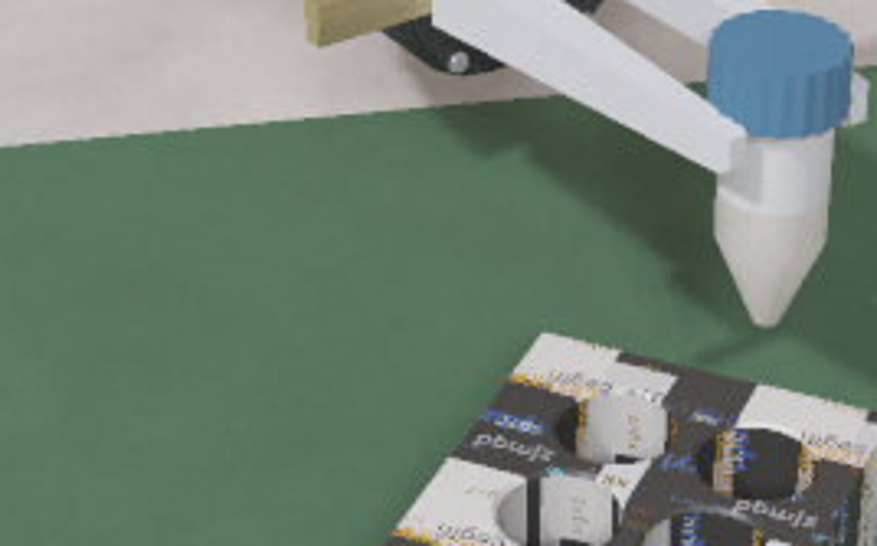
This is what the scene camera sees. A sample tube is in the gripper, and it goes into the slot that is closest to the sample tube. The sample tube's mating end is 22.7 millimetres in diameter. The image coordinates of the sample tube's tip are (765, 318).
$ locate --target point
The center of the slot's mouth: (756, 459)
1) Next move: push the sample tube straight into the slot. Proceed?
Yes. It's lined up and straight, so guide it straight in.
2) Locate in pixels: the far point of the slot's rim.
(758, 423)
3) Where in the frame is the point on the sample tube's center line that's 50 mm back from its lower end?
(777, 104)
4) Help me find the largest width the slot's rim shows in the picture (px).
121 px
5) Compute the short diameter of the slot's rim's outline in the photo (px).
73 px
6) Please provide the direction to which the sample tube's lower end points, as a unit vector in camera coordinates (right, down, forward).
[-0.04, 0.91, 0.41]
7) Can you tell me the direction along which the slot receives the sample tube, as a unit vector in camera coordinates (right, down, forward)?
[-0.04, 0.91, 0.41]
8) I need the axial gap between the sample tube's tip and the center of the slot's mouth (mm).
35 mm
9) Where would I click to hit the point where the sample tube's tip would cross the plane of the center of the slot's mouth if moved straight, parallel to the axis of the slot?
(757, 459)
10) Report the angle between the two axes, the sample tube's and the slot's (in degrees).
0°
